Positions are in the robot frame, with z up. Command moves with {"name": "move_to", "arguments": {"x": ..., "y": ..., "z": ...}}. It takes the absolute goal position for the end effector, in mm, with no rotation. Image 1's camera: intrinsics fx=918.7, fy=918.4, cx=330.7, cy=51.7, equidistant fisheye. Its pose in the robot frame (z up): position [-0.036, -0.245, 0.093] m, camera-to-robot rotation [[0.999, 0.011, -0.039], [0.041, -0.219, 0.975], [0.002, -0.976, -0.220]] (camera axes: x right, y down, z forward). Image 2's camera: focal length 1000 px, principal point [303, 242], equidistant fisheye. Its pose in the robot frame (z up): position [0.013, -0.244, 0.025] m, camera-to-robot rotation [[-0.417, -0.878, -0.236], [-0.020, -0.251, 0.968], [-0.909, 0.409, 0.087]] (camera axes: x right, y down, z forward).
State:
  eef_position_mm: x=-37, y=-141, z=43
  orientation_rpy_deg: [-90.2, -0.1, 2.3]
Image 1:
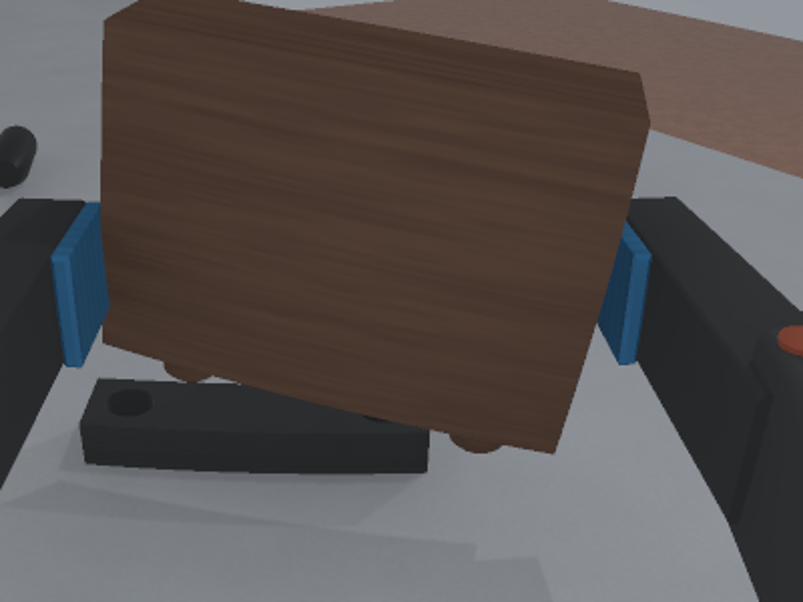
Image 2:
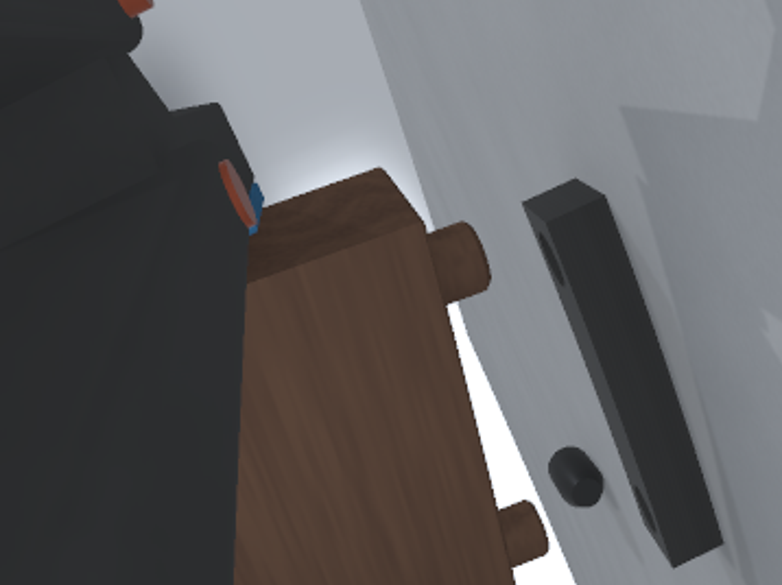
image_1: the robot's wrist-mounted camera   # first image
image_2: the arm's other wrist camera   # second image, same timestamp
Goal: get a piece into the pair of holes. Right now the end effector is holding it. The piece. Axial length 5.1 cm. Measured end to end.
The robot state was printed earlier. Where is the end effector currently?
x=-37, y=-141, z=43
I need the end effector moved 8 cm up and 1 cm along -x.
{"name": "move_to", "arguments": {"x": -47, "y": -141, "z": 123}}
